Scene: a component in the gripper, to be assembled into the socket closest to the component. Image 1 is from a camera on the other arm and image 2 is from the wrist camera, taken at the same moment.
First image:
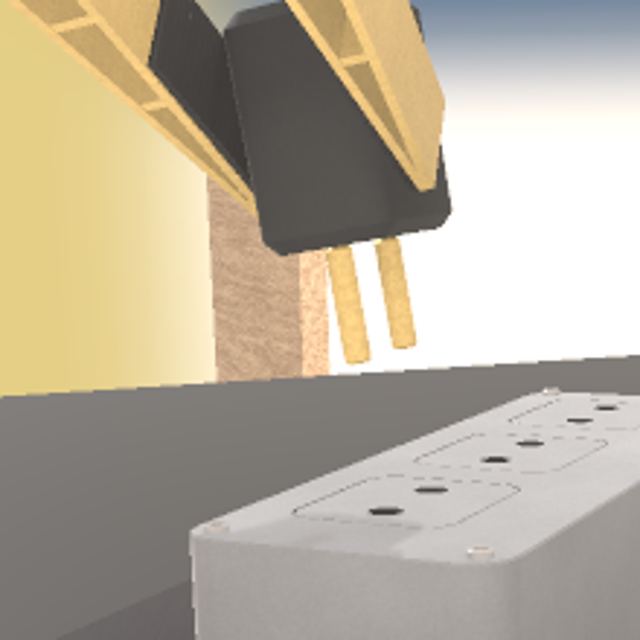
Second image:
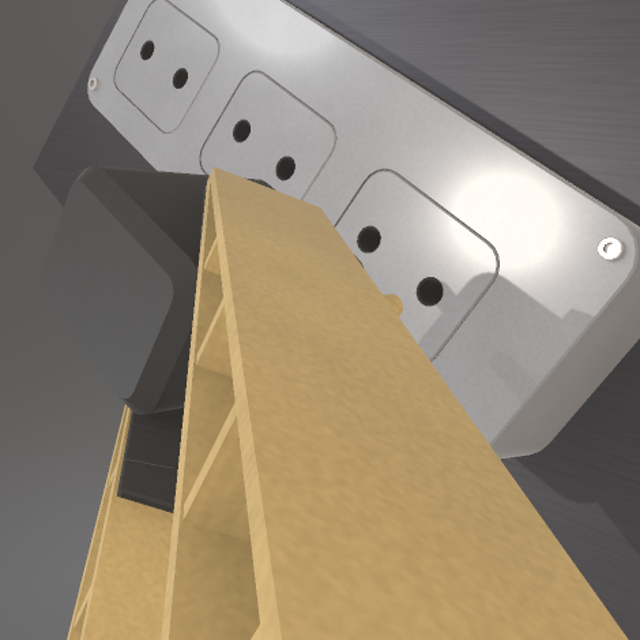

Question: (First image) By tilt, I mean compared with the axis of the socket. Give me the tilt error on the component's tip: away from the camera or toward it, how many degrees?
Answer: Toward the camera, 3°
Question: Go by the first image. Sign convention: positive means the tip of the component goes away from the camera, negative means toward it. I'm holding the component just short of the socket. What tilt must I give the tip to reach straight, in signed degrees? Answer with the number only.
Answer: 3
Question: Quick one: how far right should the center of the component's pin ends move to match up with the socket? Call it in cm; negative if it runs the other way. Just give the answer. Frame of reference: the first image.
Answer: 0.40
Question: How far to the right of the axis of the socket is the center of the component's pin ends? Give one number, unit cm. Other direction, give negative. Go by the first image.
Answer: -0.40
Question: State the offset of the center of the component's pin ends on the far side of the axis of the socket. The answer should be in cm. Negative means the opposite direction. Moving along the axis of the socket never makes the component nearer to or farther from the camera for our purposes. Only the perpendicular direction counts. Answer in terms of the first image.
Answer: -0.77
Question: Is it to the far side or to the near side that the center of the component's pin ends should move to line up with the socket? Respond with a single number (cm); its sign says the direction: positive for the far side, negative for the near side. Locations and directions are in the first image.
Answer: 0.77
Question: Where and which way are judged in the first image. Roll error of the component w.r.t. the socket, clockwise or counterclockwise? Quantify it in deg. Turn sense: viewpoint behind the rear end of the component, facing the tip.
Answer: Counterclockwise, 2°
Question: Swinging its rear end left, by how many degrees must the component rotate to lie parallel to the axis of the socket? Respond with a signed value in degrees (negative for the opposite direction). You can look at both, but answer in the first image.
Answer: -9
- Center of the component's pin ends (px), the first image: (382, 355)
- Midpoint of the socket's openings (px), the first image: (409, 500)
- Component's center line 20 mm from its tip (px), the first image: (361, 234)
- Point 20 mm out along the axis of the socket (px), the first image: (407, 386)
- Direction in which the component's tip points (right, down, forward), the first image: [0.17, 0.96, 0.22]
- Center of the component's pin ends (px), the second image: (357, 275)
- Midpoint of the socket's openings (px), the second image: (398, 264)
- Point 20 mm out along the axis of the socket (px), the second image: (347, 251)
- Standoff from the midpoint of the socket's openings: 2.64 cm
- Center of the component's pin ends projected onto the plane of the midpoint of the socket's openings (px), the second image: (426, 290)
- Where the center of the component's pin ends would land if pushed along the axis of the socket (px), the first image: (386, 510)
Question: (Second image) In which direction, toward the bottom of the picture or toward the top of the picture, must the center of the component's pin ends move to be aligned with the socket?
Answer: Up
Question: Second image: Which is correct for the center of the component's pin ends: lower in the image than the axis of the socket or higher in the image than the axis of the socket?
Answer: Lower
